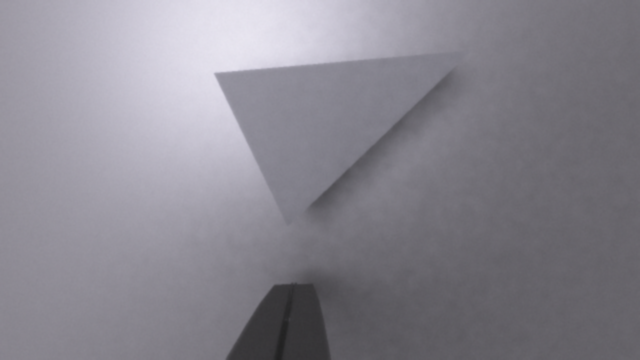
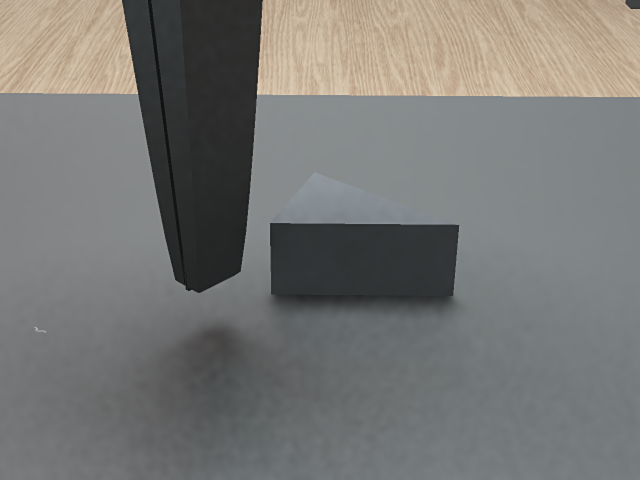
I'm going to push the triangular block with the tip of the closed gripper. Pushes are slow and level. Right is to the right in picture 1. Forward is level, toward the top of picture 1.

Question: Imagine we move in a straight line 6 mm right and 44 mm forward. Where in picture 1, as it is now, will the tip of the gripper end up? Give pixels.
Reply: (315, 159)

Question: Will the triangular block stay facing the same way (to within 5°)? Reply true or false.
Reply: false
